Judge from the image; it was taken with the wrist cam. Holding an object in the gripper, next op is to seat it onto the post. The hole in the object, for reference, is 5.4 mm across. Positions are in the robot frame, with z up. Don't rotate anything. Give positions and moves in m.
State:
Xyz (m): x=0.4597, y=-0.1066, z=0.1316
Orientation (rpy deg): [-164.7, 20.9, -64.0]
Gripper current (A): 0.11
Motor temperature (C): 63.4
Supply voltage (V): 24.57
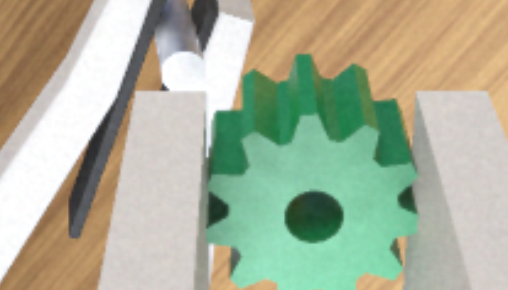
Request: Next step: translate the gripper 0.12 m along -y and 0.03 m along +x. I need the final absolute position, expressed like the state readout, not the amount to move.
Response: x=0.4897, y=-0.2266, z=0.1316
